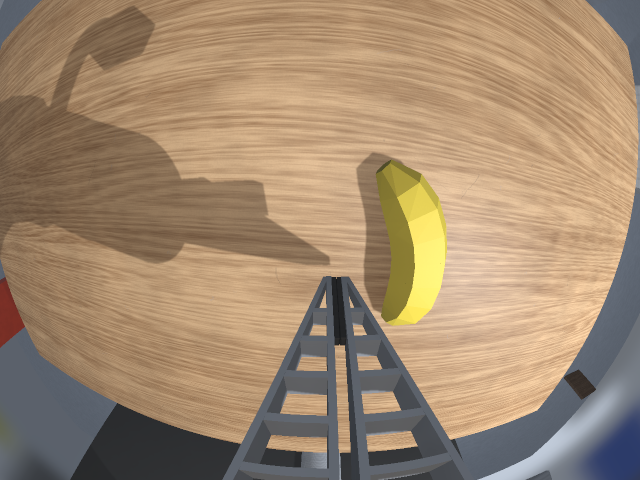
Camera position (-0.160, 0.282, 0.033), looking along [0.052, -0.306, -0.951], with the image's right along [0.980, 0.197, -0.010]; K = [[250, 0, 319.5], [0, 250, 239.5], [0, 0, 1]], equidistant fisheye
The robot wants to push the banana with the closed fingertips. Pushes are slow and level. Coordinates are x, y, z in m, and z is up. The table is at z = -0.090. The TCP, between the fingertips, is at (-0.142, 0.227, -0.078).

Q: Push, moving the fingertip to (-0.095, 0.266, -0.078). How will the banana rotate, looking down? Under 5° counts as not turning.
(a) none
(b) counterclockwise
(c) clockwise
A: c
